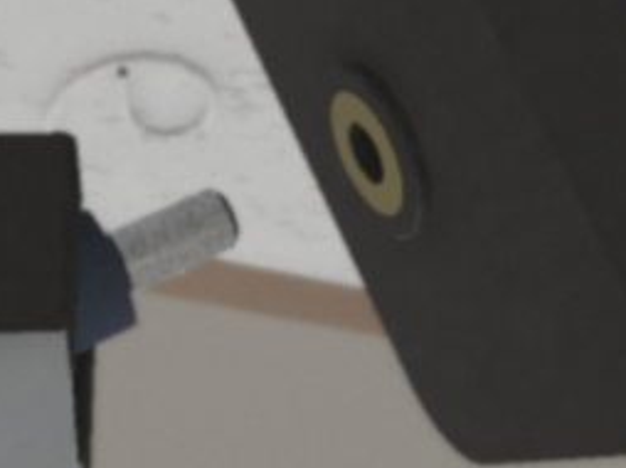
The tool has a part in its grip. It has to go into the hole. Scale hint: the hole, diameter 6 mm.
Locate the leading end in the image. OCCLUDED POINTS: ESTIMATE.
[229, 213]

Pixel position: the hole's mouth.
[366, 153]

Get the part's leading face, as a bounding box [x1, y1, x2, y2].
[219, 192, 240, 234]

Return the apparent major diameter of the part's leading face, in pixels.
46

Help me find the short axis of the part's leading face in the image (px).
10

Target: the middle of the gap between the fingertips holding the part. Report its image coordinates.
[43, 238]

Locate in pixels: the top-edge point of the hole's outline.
[352, 122]

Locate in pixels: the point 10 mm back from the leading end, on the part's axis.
[121, 262]

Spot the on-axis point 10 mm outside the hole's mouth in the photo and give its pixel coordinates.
[267, 196]

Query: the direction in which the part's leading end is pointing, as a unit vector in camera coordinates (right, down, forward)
[0.88, -0.35, 0.30]

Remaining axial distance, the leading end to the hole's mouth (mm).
13.7 mm

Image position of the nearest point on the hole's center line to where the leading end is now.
[229, 213]

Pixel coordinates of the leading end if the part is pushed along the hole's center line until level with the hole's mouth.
[366, 153]

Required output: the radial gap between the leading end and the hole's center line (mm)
0.0
